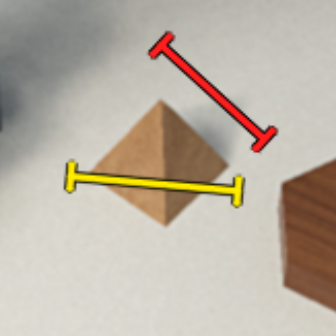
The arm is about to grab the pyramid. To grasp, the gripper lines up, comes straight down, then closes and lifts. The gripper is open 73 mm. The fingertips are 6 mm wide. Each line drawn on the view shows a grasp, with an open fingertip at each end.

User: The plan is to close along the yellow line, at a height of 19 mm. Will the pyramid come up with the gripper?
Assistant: No
